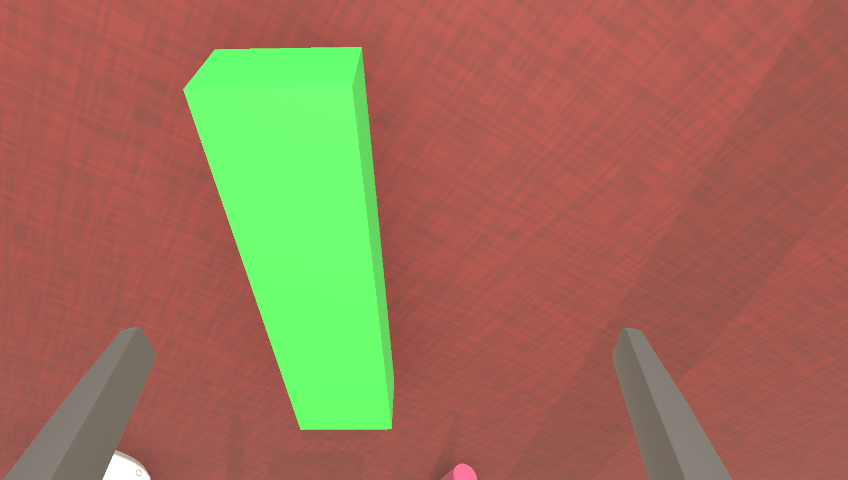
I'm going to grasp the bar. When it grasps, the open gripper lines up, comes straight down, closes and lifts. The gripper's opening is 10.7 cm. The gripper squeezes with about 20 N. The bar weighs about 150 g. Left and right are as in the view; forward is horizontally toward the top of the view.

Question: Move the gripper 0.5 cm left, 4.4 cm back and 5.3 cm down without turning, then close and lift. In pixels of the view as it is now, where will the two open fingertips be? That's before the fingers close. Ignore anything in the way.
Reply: [236, 297] and [532, 297]

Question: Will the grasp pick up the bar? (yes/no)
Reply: yes

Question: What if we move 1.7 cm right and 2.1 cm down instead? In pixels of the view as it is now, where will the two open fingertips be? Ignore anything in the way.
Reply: [246, 275] and [660, 275]

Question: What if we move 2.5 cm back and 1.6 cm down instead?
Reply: [202, 349] and [579, 349]

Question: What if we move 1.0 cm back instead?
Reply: [162, 365] and [607, 365]

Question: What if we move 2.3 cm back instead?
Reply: [180, 396] and [595, 397]

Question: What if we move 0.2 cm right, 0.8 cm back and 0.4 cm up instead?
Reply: [163, 375] and [624, 376]

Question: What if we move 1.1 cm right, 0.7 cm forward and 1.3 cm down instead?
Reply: [207, 279] and [656, 279]

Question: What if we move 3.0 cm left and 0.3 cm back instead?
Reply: [23, 347] and [484, 347]
